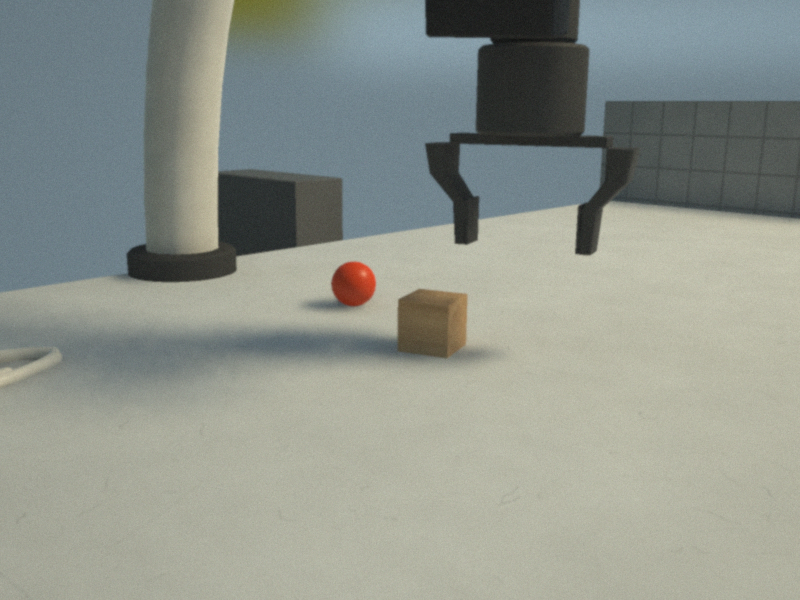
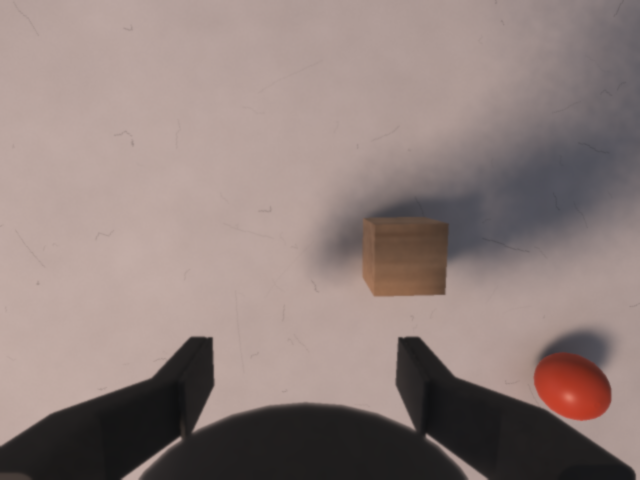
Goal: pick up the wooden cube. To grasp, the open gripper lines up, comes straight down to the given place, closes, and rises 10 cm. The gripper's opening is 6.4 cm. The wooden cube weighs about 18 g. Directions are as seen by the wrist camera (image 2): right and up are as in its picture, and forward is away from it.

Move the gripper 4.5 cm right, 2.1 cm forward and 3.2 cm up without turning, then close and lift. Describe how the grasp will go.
The fingers miss it, and close on air.
